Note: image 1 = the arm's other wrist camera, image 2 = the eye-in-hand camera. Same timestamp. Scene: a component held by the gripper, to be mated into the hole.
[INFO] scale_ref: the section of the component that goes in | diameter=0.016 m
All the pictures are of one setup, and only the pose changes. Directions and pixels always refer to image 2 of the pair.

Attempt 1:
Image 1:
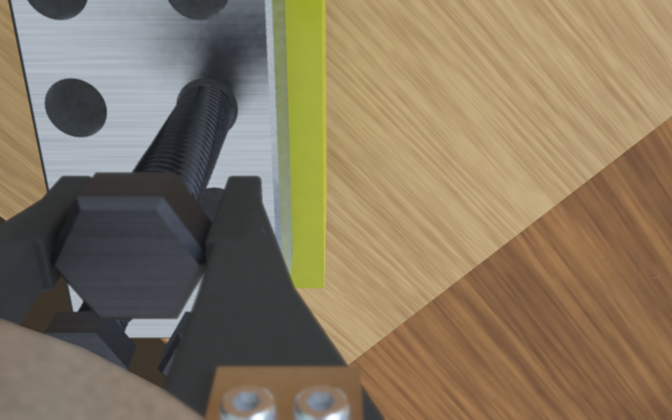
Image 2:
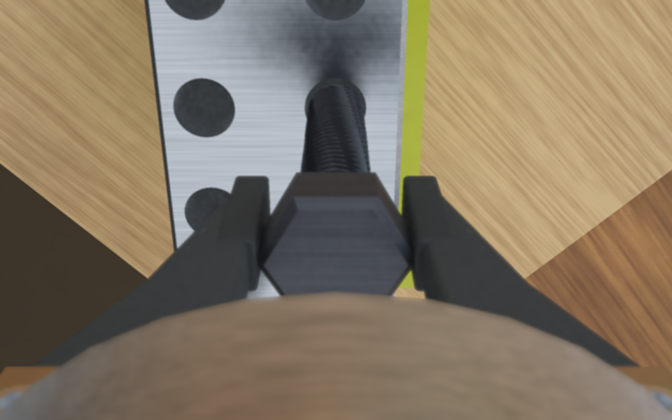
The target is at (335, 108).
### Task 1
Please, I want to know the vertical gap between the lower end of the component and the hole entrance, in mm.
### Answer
1.4 mm

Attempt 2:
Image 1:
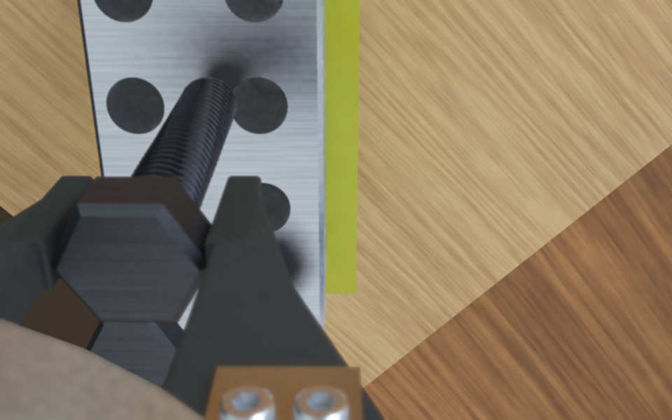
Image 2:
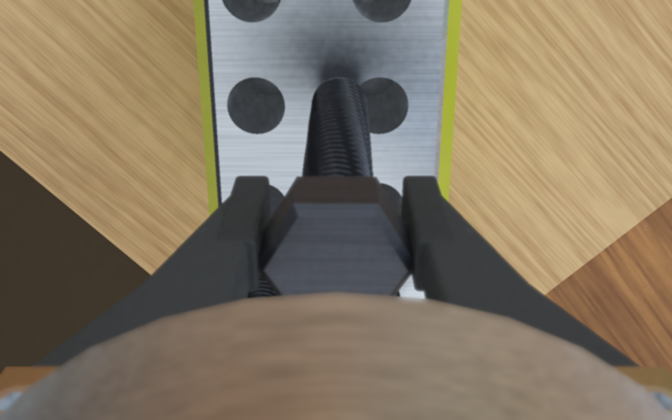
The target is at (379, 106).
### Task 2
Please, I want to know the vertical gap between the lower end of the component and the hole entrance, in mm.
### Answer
14.1 mm
